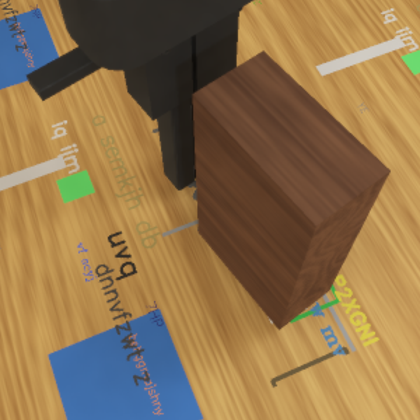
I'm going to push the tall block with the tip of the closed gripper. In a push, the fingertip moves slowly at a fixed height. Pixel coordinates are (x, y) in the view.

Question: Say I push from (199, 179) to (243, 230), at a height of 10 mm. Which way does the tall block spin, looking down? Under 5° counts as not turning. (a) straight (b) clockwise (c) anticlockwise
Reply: a
